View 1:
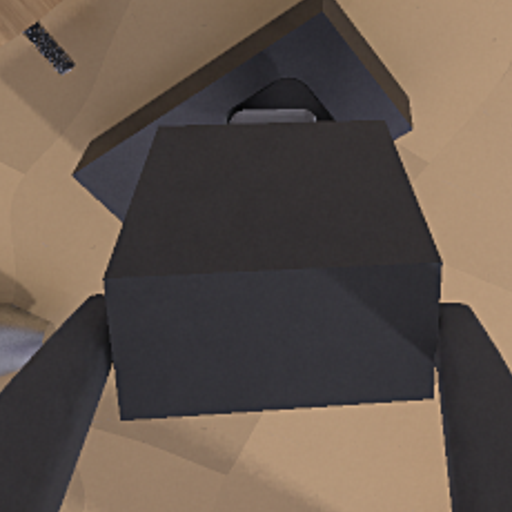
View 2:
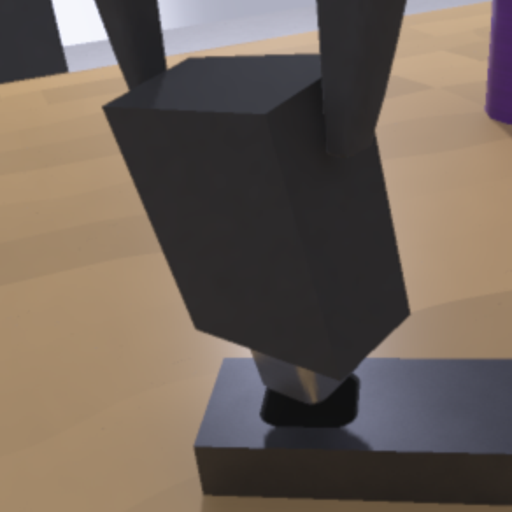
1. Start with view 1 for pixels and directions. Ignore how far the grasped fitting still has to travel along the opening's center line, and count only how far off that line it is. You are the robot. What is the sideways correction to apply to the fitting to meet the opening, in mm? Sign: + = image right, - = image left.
+2.0 mm
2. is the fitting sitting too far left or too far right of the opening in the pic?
too far left
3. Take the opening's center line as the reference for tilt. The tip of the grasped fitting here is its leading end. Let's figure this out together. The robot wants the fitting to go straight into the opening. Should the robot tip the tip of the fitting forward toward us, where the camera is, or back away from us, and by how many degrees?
Forward toward us, 10 degrees.
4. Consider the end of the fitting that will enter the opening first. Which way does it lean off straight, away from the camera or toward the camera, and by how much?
Away from the camera, 10°
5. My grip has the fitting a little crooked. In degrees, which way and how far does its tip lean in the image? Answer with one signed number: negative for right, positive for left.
4°
